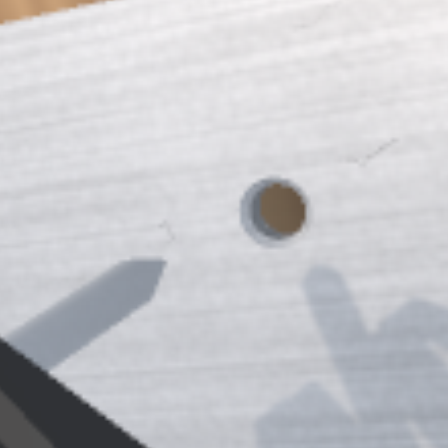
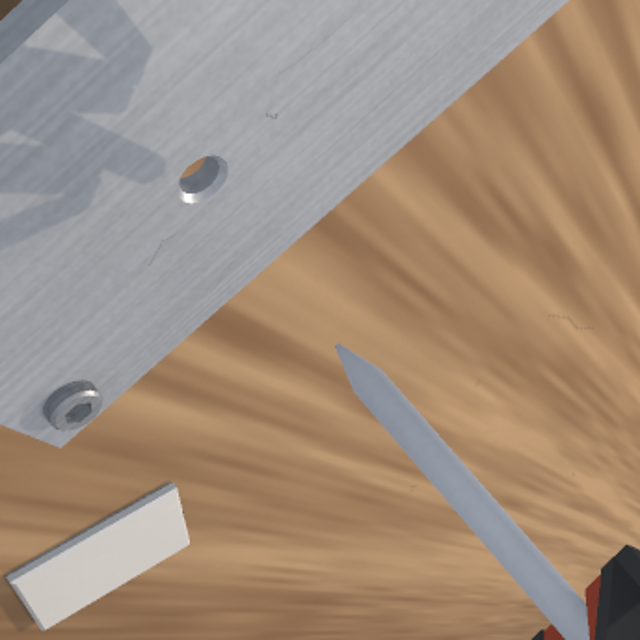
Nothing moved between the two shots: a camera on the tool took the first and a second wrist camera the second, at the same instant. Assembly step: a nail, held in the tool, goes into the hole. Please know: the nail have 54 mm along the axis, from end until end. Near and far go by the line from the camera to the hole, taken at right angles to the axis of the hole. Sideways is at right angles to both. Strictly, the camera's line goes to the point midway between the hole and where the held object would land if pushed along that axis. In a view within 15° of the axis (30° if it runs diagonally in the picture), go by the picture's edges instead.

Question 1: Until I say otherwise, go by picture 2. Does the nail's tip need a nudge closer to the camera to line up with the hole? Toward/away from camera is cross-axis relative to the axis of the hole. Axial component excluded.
Yes
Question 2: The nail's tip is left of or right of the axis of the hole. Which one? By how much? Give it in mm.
0.0 mm
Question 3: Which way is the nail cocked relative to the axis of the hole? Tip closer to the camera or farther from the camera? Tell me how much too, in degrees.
4 deg farther
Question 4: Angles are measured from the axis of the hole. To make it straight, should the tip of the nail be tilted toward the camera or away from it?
The tip should be tilted 4° toward the camera.
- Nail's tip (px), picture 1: [162, 262]
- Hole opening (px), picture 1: [275, 213]
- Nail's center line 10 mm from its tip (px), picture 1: [92, 309]
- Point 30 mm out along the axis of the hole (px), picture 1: [98, 308]
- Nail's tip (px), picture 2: [337, 345]
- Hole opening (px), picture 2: [202, 179]
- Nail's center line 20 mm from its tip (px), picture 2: [483, 514]
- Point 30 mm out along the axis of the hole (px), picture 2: [403, 428]
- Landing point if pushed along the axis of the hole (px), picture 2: [206, 183]
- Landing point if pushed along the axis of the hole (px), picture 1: [273, 204]
